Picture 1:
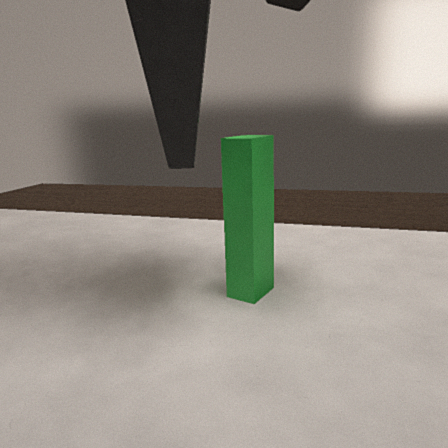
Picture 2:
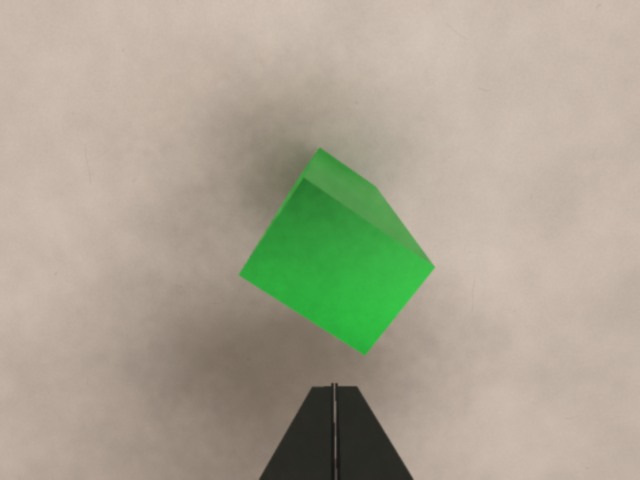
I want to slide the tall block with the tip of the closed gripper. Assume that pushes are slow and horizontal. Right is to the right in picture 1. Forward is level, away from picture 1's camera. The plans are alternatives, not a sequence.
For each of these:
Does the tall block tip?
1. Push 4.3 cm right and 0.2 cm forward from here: Yes
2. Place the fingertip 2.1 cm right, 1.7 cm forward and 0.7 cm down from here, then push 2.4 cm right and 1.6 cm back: Yes
